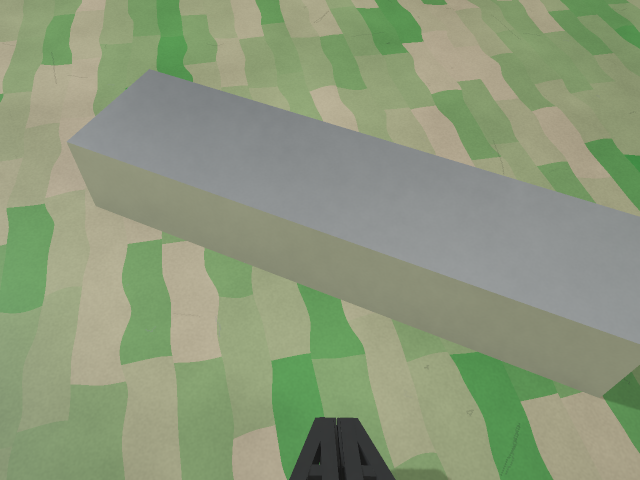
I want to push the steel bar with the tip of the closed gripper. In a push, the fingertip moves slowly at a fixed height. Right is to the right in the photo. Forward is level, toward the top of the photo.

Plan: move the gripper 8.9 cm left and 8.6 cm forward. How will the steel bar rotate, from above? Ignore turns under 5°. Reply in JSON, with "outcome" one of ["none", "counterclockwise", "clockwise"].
{"outcome": "none"}
